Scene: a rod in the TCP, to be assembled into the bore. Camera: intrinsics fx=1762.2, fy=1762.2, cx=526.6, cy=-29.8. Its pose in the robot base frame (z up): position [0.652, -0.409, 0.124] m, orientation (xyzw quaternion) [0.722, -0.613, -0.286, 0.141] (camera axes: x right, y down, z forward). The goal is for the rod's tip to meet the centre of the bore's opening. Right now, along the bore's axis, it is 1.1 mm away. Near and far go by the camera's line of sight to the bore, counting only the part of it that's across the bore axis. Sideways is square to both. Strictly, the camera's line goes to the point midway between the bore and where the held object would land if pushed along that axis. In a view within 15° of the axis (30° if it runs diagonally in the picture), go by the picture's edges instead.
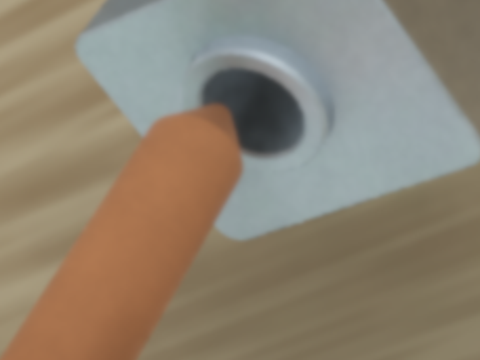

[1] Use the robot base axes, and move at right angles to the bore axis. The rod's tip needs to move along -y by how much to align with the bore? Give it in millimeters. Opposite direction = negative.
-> 2.8
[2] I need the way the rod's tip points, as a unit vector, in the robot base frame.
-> [0.05, -0.02, -1.00]
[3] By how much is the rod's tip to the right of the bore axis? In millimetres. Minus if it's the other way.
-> -2.6
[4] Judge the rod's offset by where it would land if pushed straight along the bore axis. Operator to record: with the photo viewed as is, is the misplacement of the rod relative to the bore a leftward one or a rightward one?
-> Leftward
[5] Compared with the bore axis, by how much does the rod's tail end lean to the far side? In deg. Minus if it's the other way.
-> 3.1
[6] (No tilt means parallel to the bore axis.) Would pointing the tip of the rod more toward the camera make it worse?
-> Yes
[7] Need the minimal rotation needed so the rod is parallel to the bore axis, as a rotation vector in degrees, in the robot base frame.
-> [1, 3, 0]
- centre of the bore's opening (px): (251, 114)
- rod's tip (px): (219, 113)
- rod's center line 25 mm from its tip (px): (100, 307)
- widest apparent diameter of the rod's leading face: 24 px
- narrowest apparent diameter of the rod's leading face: 16 px
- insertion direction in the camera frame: [0.24, -0.55, 0.80]
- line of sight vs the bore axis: 45.4°
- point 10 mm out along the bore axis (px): (210, 182)
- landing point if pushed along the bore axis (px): (223, 105)
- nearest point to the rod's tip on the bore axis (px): (247, 121)
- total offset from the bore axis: 2.8 mm
